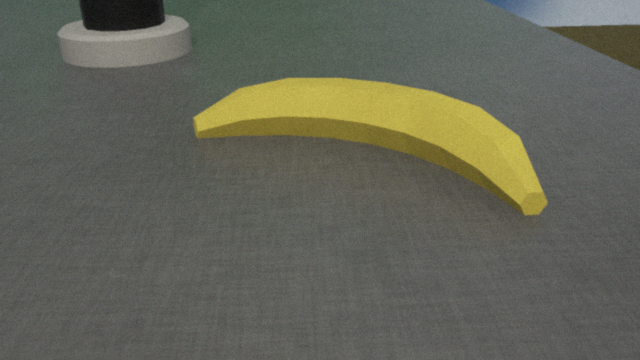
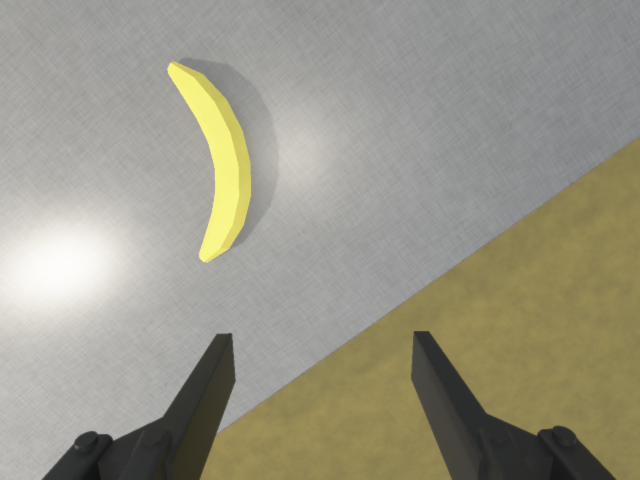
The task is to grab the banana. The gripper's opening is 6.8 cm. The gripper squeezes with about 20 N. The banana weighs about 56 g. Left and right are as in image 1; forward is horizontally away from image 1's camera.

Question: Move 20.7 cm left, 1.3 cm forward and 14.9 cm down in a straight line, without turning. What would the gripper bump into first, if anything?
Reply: Nothing
